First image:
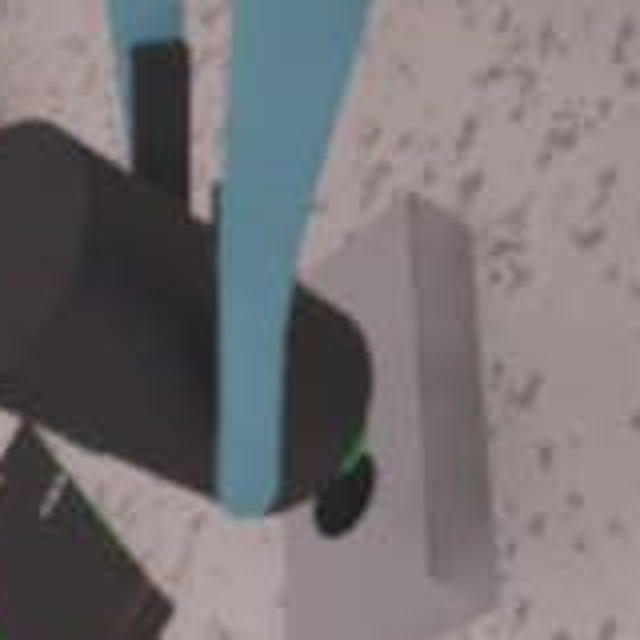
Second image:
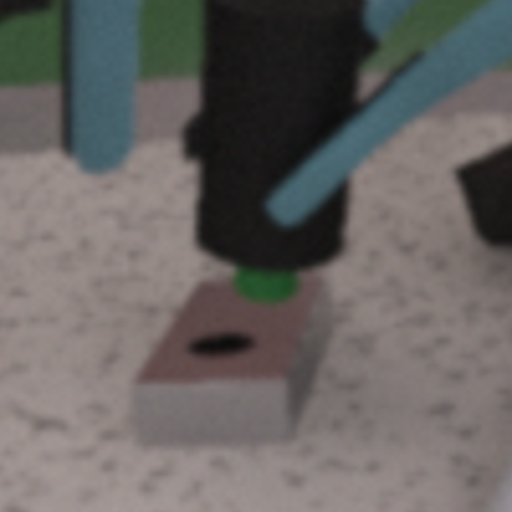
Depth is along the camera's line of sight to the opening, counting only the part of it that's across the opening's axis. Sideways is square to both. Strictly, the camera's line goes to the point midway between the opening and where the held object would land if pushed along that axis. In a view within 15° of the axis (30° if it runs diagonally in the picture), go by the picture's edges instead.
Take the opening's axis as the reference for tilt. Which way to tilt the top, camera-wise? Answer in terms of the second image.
Away from the camera.

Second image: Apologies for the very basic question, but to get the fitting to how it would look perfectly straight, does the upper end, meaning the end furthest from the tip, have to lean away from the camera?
Yes

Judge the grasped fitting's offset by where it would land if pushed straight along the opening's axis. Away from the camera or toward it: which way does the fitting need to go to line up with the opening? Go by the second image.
away

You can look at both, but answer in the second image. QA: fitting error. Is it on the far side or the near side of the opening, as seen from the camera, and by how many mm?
Near side, 1.8 mm

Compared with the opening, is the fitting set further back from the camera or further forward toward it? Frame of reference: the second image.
Further forward

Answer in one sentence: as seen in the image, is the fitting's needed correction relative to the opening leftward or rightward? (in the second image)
Its needed correction is leftward.

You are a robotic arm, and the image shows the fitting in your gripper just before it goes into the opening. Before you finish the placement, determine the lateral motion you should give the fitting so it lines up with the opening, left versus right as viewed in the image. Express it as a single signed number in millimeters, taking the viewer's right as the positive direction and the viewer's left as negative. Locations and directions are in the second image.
-7.1 mm

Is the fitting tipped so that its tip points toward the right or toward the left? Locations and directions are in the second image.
Its tip points toward the left.

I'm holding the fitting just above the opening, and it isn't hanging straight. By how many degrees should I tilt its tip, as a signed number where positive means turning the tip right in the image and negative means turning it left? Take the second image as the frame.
8.5°

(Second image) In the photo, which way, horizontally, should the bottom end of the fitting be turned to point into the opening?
Right
